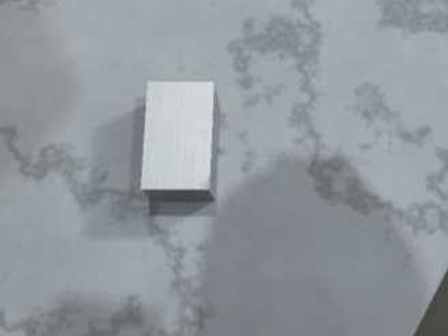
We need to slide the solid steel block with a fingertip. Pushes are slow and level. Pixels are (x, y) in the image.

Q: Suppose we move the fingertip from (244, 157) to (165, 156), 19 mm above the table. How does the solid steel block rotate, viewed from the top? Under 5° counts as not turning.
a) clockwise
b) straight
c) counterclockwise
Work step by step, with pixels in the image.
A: In the image, it goes mostly left.
The center of mass is at (181, 142). Projected to the push's height, it's at (179, 138).
The push's line passes below the center of mass.
Pushing left, below the center of mass, turns it clockwise.
Answer: a
